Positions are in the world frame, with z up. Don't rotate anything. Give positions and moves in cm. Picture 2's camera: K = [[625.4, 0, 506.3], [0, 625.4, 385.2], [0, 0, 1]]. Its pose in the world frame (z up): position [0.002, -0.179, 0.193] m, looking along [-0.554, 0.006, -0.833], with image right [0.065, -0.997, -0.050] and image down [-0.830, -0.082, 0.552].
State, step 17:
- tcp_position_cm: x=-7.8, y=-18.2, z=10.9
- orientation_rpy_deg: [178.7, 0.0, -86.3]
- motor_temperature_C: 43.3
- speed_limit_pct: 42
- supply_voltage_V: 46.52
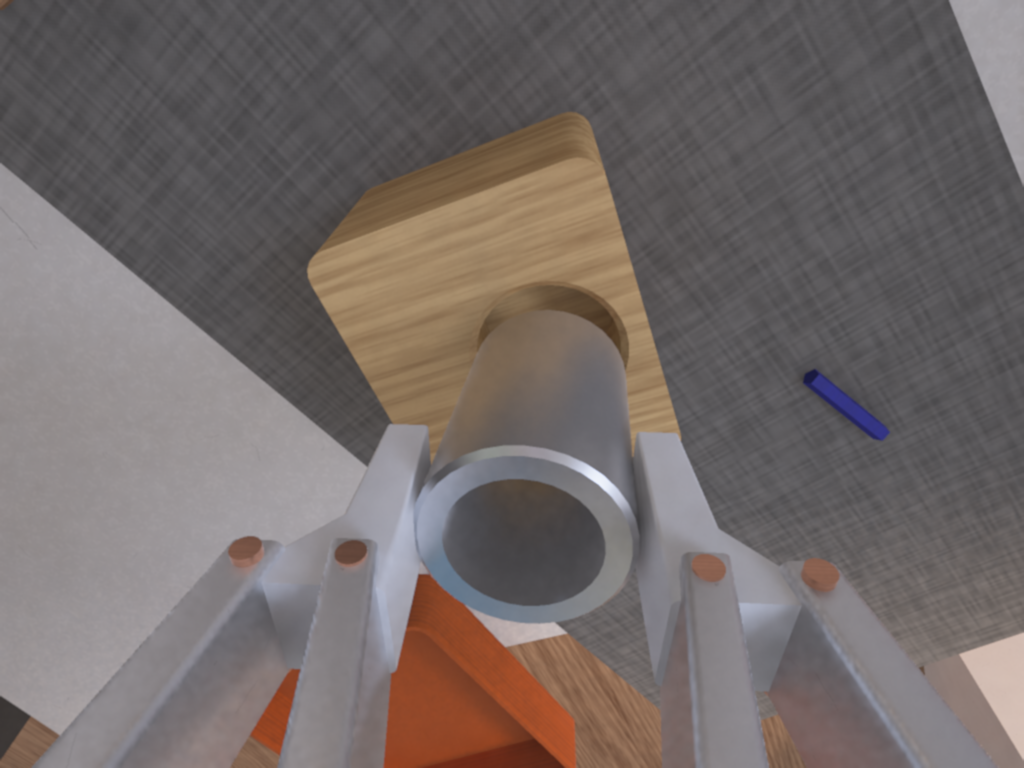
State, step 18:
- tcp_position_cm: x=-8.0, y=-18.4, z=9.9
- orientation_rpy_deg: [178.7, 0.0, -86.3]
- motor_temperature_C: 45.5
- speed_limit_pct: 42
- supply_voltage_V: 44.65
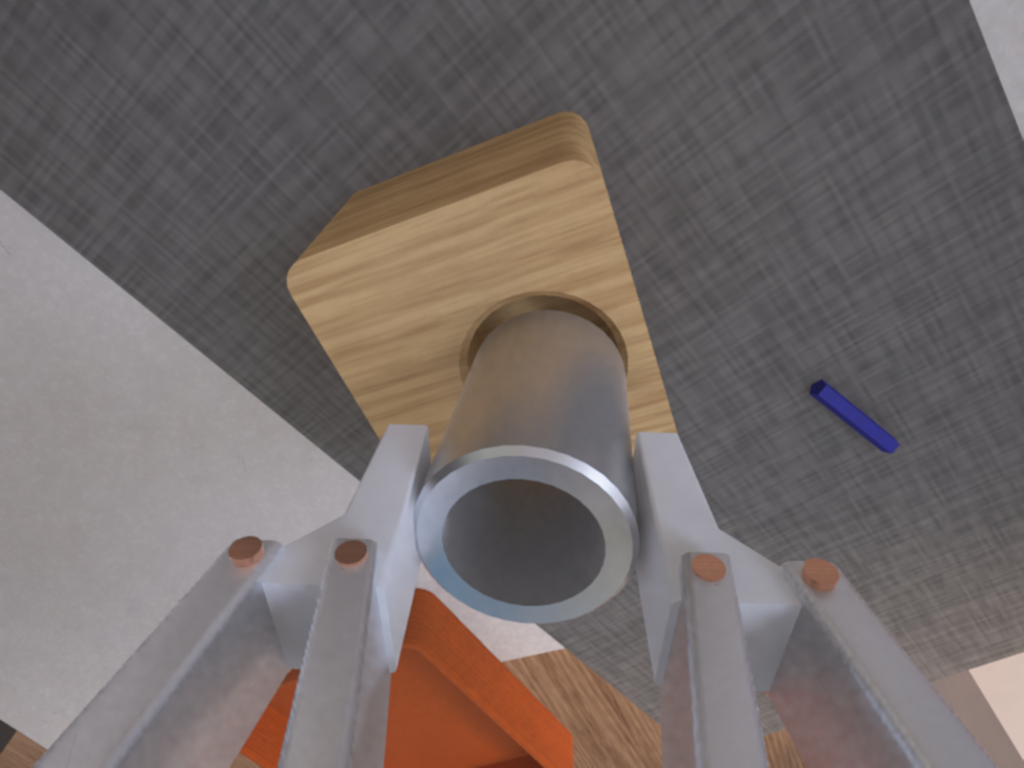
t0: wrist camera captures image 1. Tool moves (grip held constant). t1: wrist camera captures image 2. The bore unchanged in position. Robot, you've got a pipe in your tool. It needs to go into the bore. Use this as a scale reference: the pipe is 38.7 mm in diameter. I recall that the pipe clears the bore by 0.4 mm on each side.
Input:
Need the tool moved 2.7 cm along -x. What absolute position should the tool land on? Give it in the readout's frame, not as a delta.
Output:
x=-10.7, y=-18.4, z=9.9
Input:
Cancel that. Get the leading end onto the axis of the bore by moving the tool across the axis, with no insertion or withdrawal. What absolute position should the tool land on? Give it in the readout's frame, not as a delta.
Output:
x=-7.9, y=-18.3, z=9.9
